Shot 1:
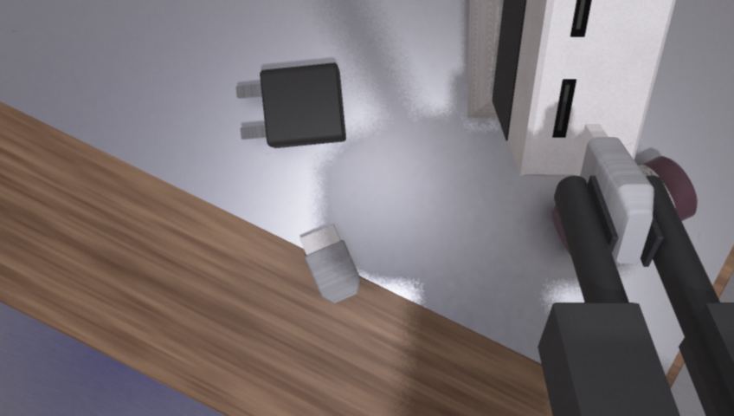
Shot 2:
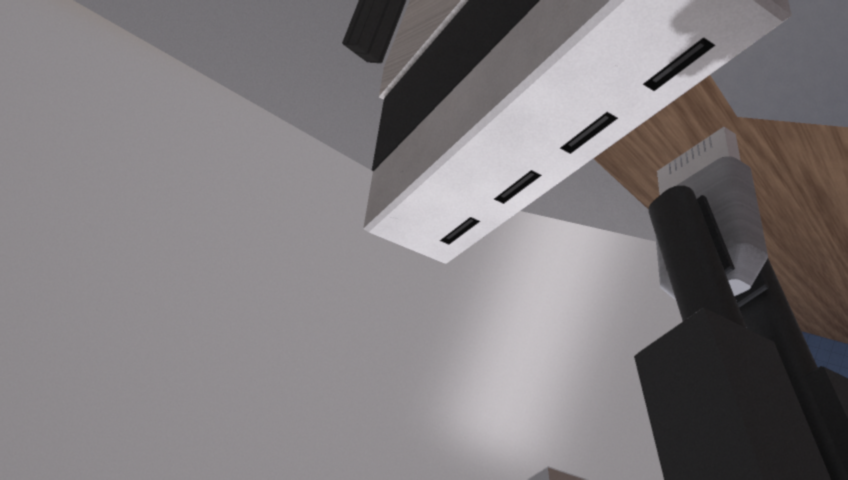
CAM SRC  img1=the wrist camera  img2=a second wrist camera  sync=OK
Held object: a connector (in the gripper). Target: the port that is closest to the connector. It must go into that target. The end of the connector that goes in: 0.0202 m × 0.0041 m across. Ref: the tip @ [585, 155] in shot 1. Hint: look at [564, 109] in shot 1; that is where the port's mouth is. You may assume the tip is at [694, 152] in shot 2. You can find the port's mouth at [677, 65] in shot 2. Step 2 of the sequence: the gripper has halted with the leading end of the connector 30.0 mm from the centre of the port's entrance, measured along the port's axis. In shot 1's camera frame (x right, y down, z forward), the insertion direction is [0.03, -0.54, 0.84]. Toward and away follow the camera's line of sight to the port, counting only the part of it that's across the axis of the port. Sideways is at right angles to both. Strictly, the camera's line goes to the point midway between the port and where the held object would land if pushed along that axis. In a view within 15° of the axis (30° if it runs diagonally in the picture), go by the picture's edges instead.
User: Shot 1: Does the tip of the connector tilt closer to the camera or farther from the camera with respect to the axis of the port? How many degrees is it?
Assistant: 2 degrees closer
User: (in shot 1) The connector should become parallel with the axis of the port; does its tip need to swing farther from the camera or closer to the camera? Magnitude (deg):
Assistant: 2 degrees farther
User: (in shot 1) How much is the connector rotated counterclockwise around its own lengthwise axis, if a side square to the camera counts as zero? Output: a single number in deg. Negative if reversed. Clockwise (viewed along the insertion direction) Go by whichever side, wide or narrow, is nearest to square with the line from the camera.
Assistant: -35
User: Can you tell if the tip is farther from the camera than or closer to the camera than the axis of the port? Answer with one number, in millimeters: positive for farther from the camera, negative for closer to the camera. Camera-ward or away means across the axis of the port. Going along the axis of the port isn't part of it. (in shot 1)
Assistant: 0
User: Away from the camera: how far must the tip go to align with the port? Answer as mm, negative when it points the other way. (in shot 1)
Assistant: 0
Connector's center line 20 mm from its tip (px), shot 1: [607, 192]
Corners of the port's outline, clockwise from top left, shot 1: [562, 78], [577, 78], [565, 137], [552, 137]
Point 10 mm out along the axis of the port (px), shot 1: [571, 122]
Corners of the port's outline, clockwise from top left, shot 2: [642, 84], [703, 36], [716, 45], [654, 91]
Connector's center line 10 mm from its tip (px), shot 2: [699, 184]
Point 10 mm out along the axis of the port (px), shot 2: [681, 93]
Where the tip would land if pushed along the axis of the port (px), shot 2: [682, 64]
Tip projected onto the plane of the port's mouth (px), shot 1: [561, 111]
